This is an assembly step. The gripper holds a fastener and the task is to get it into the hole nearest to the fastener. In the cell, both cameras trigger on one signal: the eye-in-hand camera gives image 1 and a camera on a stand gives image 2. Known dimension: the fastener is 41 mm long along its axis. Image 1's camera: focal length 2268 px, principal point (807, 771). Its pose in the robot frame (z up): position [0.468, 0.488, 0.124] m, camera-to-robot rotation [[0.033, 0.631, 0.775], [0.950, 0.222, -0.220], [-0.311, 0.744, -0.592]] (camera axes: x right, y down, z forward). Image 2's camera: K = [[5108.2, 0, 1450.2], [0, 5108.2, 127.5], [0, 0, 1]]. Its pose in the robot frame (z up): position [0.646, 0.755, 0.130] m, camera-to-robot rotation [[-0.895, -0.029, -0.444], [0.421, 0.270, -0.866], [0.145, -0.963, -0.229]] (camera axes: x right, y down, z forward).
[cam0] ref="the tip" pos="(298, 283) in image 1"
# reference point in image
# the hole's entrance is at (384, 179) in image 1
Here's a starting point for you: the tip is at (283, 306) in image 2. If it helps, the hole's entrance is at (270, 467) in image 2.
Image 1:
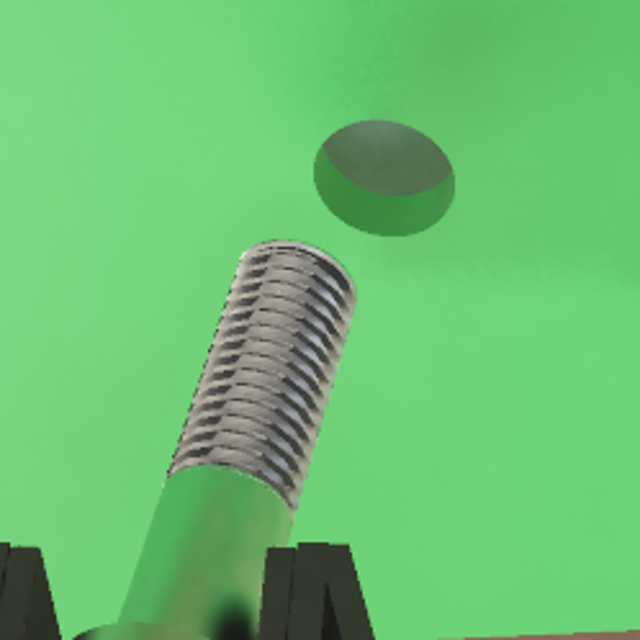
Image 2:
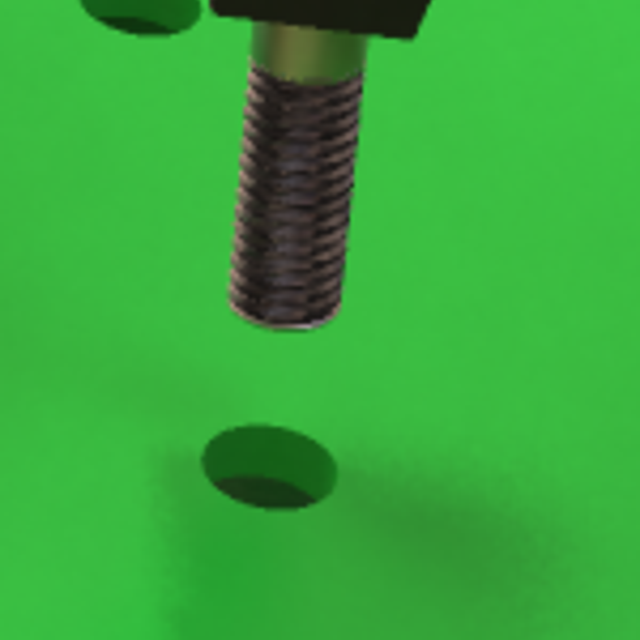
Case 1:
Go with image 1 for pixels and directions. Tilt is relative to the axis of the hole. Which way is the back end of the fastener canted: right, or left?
It's canted left.

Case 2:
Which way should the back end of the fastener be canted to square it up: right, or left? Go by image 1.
It should be canted right.

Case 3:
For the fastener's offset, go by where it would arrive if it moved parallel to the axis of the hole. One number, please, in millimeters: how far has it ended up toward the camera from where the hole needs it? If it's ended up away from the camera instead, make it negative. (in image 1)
-1.4 mm

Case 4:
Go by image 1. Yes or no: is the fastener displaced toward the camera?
No

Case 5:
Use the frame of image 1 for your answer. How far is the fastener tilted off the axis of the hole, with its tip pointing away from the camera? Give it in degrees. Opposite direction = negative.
-5.2

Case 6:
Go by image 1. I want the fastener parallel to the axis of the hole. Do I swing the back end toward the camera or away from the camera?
toward

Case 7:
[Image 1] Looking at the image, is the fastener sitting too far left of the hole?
Yes
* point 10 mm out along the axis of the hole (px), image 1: (371, 274)
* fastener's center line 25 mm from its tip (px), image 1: (205, 578)
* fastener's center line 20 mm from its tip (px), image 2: (308, 51)
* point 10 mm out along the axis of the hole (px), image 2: (293, 353)
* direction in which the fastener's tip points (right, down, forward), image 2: [-0.19, 0.88, 0.45]
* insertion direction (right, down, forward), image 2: [-0.28, 0.81, 0.51]
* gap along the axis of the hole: 10.6 mm
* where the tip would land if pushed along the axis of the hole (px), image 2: (259, 425)
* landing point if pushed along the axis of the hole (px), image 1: (315, 182)

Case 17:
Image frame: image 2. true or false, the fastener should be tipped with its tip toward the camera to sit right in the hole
false
